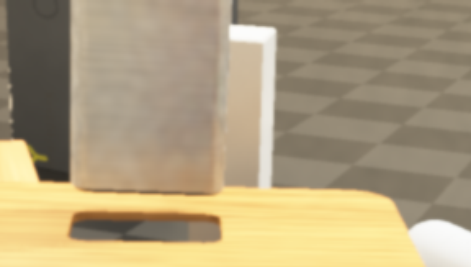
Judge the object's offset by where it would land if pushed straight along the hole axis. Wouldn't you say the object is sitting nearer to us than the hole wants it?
No
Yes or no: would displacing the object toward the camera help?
Yes
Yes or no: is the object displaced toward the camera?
No
